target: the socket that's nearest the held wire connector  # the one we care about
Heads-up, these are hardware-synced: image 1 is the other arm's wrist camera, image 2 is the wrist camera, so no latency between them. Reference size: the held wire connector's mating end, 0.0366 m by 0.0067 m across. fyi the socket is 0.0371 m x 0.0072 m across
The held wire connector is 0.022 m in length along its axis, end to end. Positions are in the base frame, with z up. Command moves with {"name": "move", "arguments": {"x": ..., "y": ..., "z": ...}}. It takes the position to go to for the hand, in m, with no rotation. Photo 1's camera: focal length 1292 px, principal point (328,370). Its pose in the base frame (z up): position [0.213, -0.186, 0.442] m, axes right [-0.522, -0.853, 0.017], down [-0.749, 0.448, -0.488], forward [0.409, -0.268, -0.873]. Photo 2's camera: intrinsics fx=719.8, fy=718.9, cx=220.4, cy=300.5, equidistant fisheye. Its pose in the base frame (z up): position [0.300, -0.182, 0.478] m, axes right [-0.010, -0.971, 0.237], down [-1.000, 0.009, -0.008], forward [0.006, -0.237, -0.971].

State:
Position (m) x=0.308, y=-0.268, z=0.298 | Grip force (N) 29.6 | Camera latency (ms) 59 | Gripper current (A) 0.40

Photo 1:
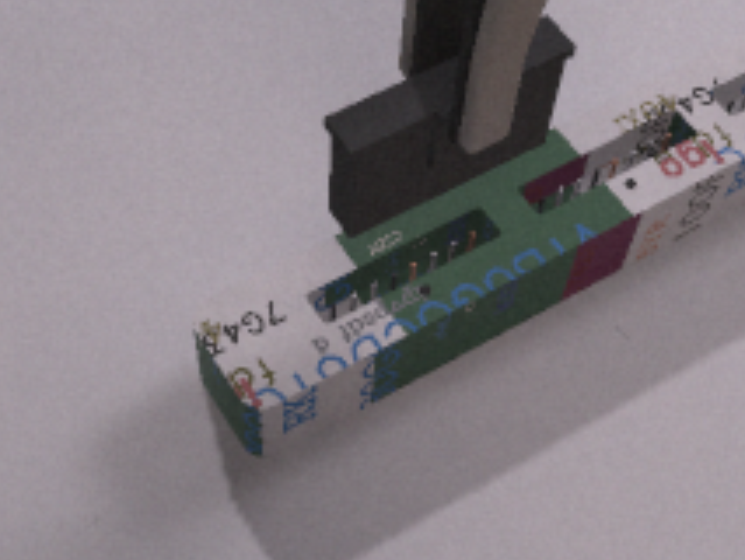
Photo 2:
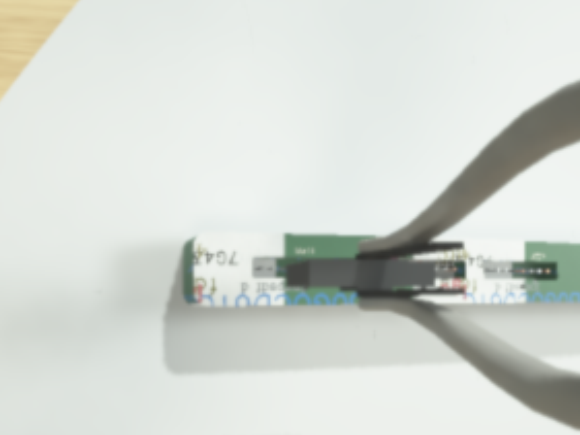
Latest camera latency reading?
59 ms
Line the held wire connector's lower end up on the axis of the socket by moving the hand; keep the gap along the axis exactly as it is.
{"name": "move", "arguments": {"x": 0.312, "y": -0.267, "z": 0.298}}
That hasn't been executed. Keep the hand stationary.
{"name": "move", "arguments": {"x": 0.308, "y": -0.268, "z": 0.298}}
